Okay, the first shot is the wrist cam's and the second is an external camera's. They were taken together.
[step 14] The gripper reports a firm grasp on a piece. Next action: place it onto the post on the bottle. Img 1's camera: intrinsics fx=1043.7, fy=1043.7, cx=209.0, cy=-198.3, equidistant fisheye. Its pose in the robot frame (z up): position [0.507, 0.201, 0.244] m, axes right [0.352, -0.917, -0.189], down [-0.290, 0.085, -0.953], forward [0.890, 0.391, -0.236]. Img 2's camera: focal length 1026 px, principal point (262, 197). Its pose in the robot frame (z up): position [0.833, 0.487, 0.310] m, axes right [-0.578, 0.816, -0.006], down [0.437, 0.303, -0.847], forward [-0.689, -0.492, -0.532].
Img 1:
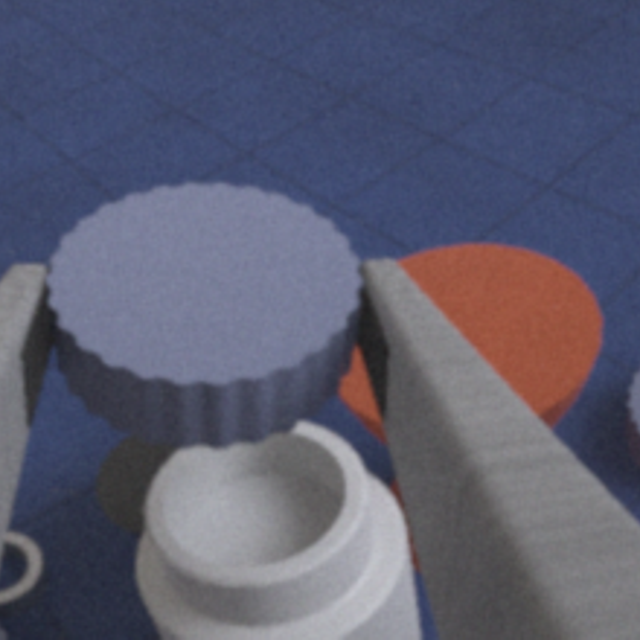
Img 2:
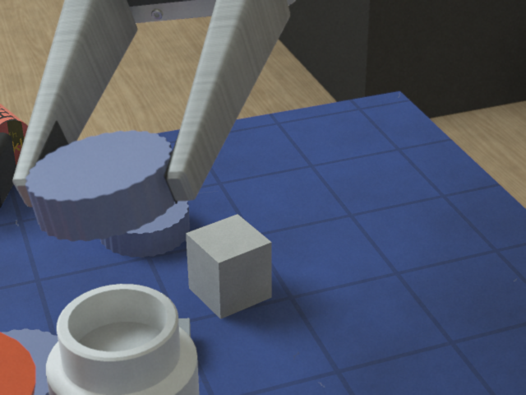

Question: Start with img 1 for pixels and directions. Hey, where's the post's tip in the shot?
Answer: (254, 495)
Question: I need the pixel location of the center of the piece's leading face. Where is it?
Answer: (204, 338)
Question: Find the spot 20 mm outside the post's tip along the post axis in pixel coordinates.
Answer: (236, 433)
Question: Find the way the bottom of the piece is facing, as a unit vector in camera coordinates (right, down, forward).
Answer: [0.01, 0.96, 0.26]
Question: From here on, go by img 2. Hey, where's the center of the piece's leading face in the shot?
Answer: (109, 202)
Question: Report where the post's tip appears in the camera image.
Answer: (117, 319)
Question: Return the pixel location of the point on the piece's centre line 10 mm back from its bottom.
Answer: (102, 177)
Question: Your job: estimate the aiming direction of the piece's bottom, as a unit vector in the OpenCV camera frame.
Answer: [0.18, 0.87, 0.47]
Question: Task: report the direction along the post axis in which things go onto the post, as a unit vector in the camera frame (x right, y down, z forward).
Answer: [0.01, 0.85, 0.53]
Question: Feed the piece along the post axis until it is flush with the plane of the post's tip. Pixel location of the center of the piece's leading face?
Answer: (121, 314)
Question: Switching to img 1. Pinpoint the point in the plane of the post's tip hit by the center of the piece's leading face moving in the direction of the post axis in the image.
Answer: (253, 506)
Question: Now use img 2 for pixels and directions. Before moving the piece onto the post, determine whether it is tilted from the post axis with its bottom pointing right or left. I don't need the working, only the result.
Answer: right
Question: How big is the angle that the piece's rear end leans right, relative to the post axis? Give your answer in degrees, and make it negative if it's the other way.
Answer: -9
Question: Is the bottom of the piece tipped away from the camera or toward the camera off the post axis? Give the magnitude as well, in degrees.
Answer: 6 degrees toward
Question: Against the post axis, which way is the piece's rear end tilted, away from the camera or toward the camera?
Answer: away
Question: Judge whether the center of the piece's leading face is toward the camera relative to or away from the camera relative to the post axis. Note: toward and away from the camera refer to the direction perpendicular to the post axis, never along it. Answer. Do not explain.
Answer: away
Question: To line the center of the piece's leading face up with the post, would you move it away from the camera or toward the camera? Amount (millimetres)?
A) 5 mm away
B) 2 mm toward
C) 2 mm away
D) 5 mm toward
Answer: B
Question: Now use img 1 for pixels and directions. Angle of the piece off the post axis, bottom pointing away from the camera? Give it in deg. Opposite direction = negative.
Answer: +3
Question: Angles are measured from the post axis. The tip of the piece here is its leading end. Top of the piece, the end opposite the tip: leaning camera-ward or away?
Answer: Camera-ward
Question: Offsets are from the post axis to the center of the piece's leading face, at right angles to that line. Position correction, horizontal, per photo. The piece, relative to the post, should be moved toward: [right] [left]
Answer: Right
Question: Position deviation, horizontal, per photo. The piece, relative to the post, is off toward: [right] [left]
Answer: Left
